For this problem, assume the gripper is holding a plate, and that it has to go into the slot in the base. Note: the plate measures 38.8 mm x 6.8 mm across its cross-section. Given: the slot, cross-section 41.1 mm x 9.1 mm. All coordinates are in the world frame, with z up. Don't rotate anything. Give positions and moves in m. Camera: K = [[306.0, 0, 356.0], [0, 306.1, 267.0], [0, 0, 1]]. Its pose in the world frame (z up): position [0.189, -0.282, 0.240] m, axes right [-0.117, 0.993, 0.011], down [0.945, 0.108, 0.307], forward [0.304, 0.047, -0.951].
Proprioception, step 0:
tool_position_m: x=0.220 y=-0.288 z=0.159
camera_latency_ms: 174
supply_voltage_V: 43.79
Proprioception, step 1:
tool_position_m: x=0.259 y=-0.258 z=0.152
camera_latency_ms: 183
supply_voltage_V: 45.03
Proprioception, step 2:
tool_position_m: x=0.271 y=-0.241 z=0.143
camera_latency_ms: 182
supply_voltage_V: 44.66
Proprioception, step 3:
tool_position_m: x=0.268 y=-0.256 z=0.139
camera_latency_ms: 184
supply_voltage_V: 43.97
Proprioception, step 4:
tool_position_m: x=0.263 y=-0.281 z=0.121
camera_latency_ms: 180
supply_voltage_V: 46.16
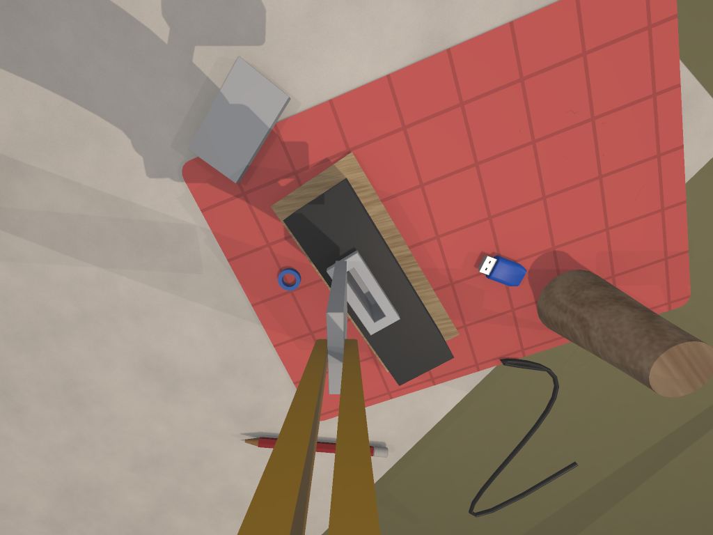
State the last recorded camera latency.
180 ms
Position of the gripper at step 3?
x=0.268 y=-0.256 z=0.139
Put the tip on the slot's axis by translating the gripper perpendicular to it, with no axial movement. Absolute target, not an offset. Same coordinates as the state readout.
x=0.269 y=-0.266 z=0.121
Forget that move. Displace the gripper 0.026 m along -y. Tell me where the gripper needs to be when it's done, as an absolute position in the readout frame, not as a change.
x=0.263 y=-0.307 z=0.121
